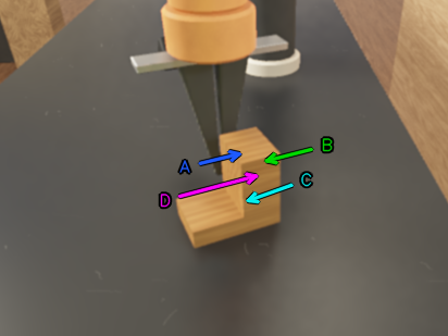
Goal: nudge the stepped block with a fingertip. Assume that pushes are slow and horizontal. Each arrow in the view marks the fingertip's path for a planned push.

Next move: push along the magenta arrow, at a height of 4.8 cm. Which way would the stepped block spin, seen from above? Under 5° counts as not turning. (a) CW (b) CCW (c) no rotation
b
